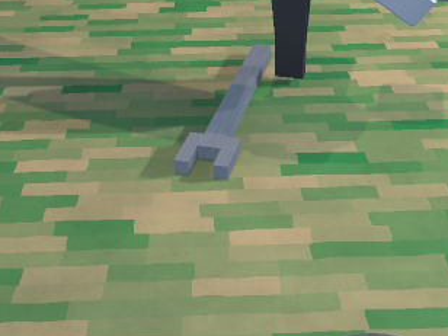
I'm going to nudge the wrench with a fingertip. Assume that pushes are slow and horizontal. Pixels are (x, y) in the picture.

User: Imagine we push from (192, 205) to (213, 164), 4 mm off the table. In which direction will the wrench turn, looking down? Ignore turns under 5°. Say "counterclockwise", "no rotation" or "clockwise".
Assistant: no rotation
